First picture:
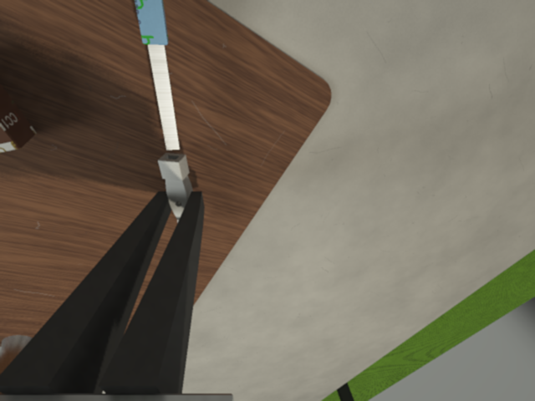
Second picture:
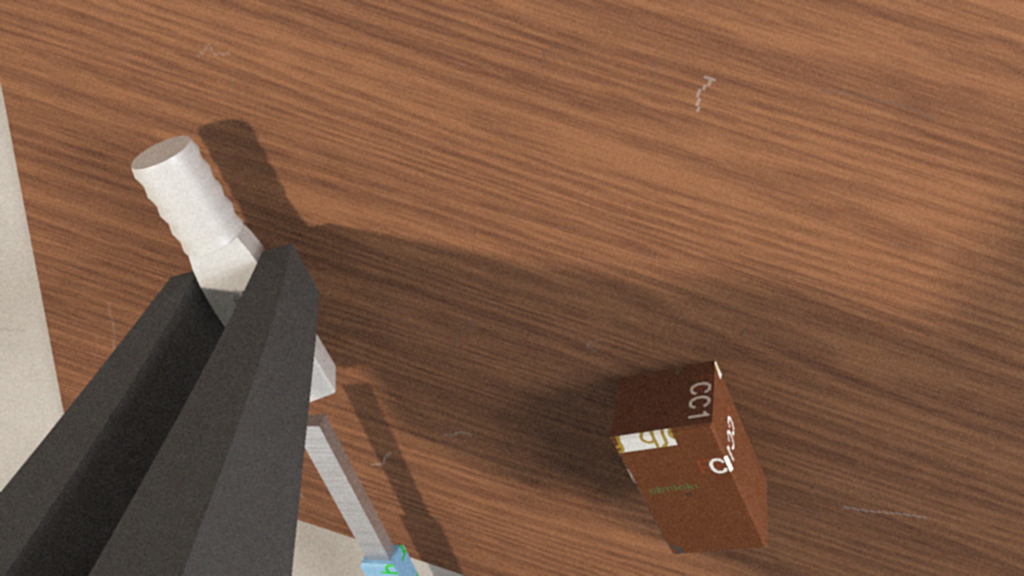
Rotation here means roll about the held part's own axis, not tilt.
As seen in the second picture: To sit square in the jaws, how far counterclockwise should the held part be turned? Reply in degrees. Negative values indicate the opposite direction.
-11
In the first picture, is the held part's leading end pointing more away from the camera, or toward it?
Toward
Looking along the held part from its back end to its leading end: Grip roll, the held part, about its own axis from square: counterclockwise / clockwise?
Counterclockwise
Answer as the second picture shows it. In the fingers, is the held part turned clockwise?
No
